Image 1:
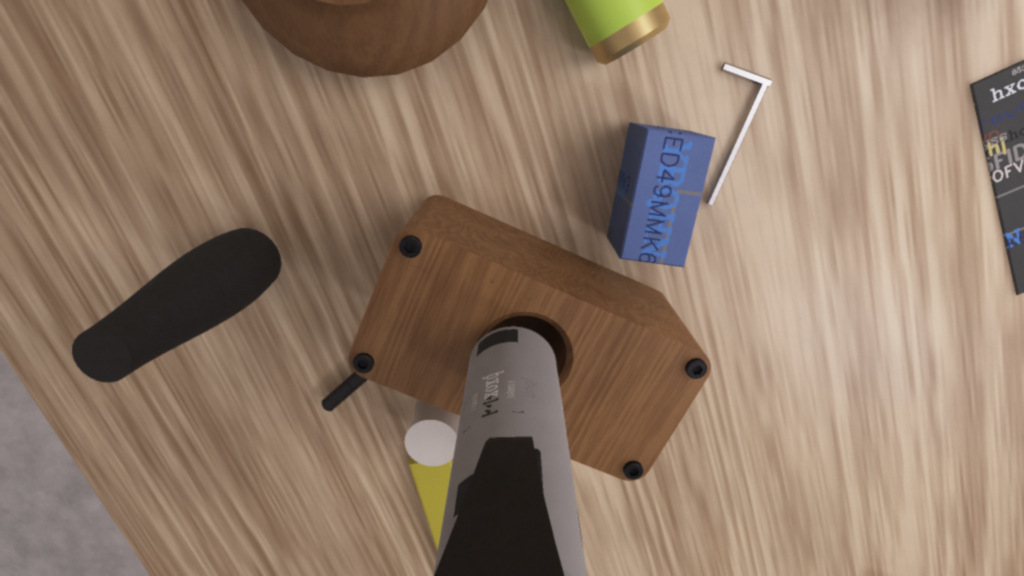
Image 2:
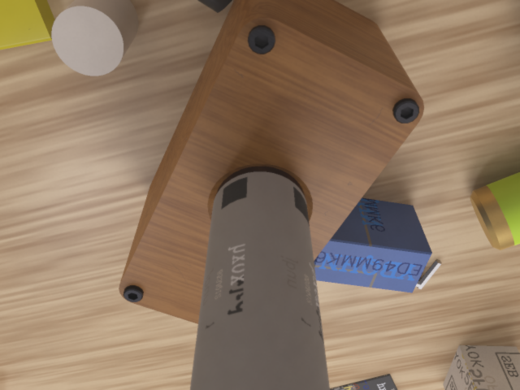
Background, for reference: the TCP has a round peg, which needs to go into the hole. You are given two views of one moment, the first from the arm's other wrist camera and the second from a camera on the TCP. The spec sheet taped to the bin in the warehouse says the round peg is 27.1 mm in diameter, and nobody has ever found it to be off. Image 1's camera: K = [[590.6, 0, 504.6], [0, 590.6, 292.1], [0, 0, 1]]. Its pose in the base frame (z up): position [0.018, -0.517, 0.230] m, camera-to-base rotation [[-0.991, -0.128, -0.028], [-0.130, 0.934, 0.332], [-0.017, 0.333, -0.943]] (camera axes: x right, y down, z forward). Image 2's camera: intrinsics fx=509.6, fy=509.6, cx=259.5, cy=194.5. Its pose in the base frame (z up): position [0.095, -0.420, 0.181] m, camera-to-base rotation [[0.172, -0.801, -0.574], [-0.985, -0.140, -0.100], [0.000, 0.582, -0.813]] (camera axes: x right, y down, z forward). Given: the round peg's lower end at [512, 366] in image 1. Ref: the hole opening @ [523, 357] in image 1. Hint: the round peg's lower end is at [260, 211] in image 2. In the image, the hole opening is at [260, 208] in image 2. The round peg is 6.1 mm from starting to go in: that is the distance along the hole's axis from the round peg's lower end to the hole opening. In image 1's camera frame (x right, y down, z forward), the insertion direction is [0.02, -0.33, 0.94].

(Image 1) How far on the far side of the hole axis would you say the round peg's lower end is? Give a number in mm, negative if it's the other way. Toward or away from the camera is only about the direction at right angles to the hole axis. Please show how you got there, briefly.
Image 1: tip at [512, 366], hole at [523, 357]
Image 2: tip at [260, 211], hole at [260, 208]
Let g be the gap along the axis, d the offset away from image 1's camera, and s the offset to the right in image 1
s ≈ -3.6 mm
In image 1 it looks 2.7 mm out along the axis: 0.43 g + 0.9 d + 0.02 s = 2.7
In image 2 it looks 0.8 mm out along the axis: 0.6 g - 0.02 d + 0.8 s = 0.8
Solving: g = 6.1 mm, d = 0.1 mm
=> 0.1

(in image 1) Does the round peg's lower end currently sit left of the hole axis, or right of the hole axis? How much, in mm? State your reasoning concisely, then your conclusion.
Tip at [512, 366], hole at [523, 357]
Gap along the axis ≈ 6.1 mm
Pushed straight in, it lands at [512, 358]
Its miss has a component of 11.2 px left
Scale that way ≈ 3.13 px/mm
Offset = 11.2 / 3.13 = 3.6 mm
=> 3.6 mm left

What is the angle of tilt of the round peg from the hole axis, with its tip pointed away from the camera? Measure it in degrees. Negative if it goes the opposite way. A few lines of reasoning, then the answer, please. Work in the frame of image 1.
If it were straight, the round peg would be seen about 27° from end-on
It's seen about 27° from end-on
Its tail end leans 27 - 27 = 0°
=> 0

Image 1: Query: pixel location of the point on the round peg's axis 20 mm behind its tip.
[512, 399]

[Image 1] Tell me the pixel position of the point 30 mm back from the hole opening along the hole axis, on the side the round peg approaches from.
[525, 405]

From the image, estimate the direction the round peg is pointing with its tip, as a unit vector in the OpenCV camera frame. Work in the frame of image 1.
[0.02, -0.33, 0.94]

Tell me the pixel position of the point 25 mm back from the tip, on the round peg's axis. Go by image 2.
[260, 272]

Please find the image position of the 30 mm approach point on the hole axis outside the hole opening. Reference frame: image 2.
[260, 280]

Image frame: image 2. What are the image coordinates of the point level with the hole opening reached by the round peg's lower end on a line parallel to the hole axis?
[260, 198]

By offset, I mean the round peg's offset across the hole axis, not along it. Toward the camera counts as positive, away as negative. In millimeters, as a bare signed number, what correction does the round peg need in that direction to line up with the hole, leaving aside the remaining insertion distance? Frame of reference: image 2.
-3.6

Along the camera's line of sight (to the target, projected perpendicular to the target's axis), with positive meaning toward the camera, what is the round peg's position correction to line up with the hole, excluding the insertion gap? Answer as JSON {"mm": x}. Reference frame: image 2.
{"mm": -3.6}

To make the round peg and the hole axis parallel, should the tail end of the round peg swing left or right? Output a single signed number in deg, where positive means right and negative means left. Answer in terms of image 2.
0
